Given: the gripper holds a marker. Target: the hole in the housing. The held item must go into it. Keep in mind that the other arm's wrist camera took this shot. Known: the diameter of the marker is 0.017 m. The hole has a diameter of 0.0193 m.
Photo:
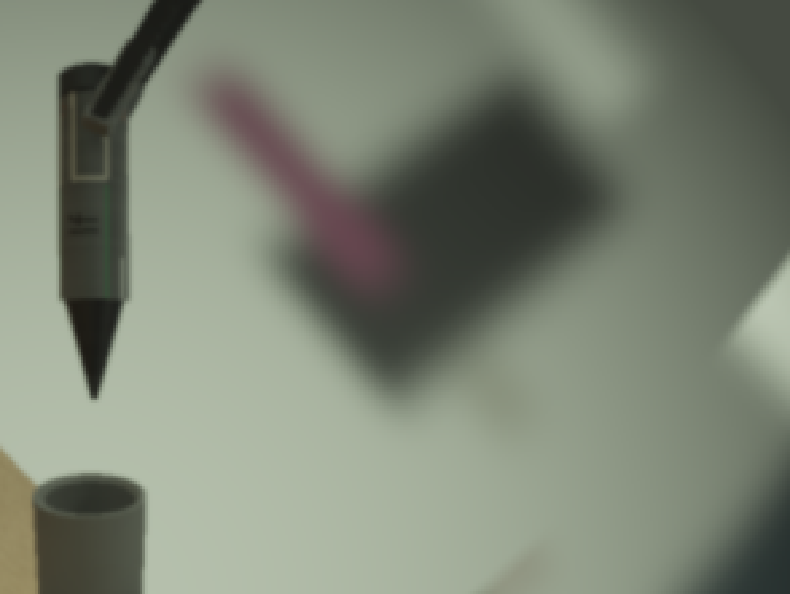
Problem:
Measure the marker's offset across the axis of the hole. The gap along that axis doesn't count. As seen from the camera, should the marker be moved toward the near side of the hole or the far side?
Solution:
near
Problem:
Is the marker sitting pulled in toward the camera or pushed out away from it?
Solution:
Pushed out away from the camera, 30.0 mm.
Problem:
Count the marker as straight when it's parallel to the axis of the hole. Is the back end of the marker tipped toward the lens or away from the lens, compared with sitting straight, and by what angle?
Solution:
Away from the lens, 10°
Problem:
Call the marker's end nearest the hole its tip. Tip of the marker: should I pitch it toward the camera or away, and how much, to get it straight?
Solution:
Away, 10°
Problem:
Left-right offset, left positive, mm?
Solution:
-1.3 mm
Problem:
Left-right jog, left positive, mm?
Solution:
1.3 mm
